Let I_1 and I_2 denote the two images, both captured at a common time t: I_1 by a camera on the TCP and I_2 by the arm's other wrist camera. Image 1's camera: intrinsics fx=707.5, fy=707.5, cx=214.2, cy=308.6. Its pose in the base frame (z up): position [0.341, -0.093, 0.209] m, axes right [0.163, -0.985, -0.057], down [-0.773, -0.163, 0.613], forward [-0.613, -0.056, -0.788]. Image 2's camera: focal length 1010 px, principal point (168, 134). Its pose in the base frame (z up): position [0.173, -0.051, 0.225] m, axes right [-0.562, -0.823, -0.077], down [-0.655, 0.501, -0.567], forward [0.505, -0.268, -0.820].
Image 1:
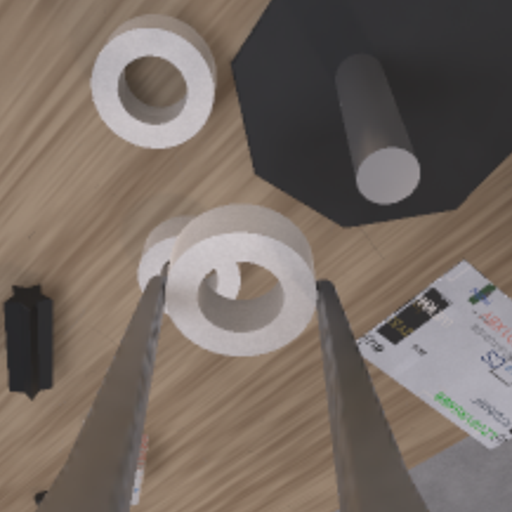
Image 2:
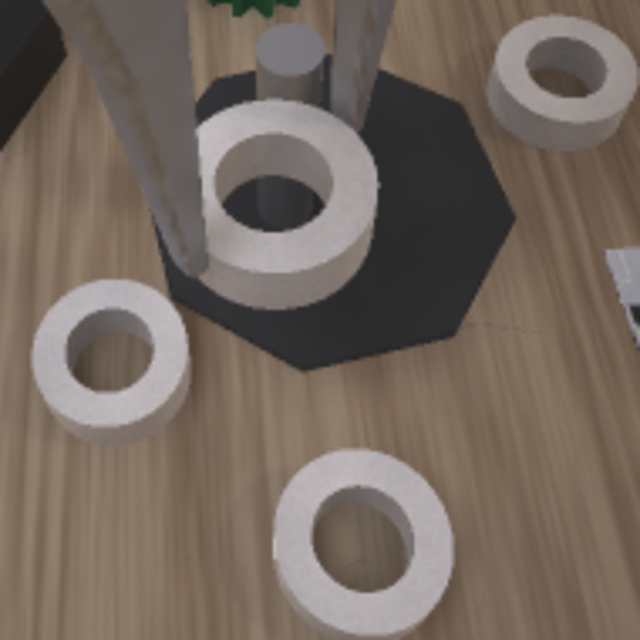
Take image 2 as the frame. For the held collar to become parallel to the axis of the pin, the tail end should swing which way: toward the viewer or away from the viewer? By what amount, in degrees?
toward, 1 degree
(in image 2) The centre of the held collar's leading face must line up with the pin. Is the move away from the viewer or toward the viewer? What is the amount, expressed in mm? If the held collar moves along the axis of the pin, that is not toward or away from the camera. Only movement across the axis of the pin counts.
away, 40.7 mm
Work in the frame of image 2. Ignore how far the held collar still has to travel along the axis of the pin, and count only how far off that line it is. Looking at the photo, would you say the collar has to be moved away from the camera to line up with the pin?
Yes
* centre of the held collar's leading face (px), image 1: (241, 266)
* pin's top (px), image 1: (388, 176)
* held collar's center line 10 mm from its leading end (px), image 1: (240, 290)
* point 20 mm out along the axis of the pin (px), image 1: (401, 223)
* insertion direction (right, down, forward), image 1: [0.06, -0.61, 0.79]
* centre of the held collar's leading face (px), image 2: (273, 221)
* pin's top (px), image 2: (290, 49)
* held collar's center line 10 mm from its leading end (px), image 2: (273, 191)
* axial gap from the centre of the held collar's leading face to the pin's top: 0.6 mm
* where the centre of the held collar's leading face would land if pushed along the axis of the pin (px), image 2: (273, 223)
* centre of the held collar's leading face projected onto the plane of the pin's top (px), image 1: (241, 265)
